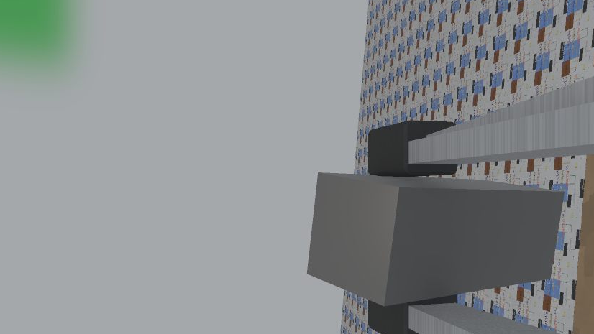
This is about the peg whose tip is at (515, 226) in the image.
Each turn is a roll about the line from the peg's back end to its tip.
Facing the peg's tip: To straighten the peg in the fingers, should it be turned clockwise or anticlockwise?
Clockwise
